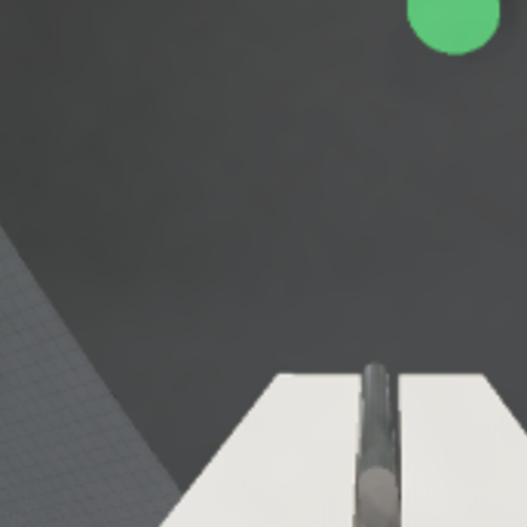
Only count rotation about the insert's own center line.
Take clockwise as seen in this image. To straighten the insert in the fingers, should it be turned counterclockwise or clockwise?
Clockwise
